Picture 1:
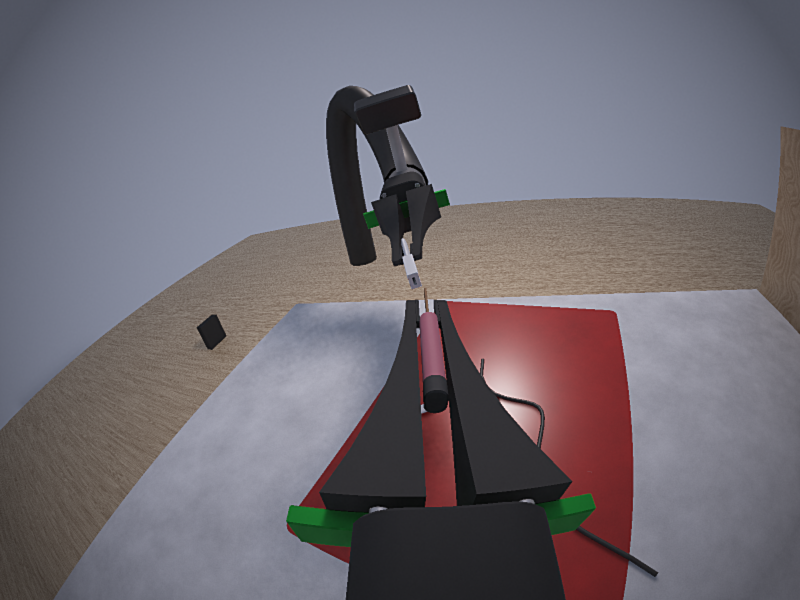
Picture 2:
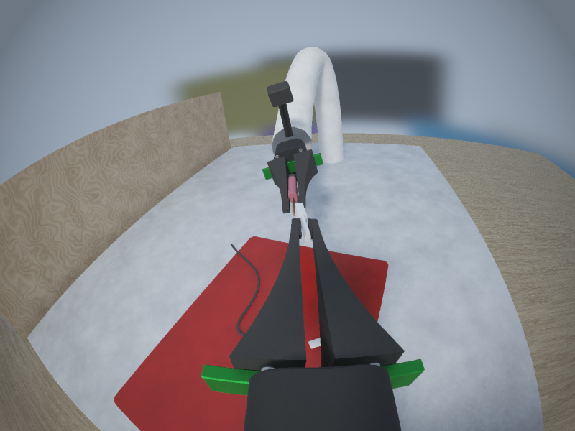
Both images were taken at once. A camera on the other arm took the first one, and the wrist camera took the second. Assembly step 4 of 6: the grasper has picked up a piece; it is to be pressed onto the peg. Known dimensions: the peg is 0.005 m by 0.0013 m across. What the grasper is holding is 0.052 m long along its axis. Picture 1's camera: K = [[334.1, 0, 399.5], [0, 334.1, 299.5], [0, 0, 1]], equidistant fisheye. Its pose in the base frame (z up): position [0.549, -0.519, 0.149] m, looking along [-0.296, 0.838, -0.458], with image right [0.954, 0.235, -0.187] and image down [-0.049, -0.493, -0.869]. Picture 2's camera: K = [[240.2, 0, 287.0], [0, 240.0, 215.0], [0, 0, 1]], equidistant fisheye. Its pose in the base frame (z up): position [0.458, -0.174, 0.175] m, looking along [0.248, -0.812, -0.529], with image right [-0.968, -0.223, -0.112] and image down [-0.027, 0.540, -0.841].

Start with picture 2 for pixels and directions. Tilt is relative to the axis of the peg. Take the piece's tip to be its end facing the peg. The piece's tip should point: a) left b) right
b

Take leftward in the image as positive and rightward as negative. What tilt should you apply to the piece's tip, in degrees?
-6°

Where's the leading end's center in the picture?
(298, 208)

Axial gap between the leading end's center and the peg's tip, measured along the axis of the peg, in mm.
2 mm

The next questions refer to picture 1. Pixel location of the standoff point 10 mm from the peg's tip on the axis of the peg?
(424, 283)

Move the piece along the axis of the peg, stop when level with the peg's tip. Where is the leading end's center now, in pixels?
(414, 283)

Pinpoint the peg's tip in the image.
(425, 291)

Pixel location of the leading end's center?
(414, 281)

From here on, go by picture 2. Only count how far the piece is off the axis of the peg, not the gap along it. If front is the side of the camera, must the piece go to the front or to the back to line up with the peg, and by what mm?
To the back, 7 mm.

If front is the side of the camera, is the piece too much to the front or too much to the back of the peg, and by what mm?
Too much to the front, 7 mm.

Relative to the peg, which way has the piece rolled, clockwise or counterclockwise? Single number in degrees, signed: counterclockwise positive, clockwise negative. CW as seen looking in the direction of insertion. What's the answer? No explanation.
-17

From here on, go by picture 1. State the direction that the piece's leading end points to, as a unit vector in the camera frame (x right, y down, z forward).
[0.10, 0.55, -0.83]

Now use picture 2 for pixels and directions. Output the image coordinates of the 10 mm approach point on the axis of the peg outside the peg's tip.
(293, 219)

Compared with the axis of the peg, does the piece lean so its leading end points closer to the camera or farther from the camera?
farther

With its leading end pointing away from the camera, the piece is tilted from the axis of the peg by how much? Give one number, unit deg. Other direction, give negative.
5

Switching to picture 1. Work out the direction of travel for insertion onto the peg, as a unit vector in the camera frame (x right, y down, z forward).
[-0.02, 0.50, -0.87]

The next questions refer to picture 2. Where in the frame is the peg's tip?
(293, 213)

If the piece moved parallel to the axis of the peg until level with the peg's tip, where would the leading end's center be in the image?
(298, 206)

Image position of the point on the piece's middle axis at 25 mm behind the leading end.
(302, 220)

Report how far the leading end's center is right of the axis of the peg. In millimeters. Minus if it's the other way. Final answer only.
5

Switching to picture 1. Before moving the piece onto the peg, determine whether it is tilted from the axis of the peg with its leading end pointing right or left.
right

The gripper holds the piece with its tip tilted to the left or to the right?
The tip is tilted to the right.
